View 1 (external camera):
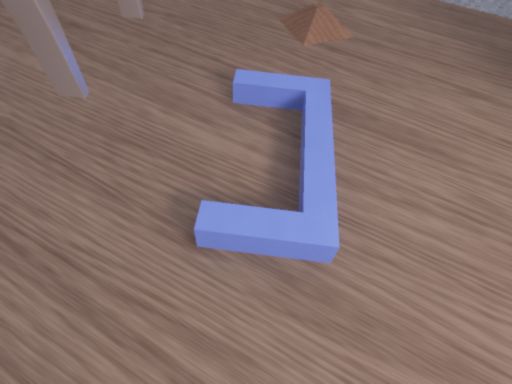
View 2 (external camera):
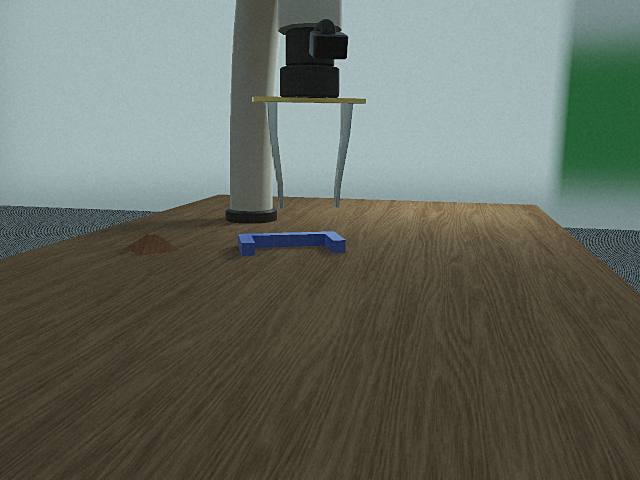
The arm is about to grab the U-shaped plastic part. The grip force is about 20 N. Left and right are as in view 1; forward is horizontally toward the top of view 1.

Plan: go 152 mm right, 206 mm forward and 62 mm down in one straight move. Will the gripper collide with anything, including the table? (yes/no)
yes
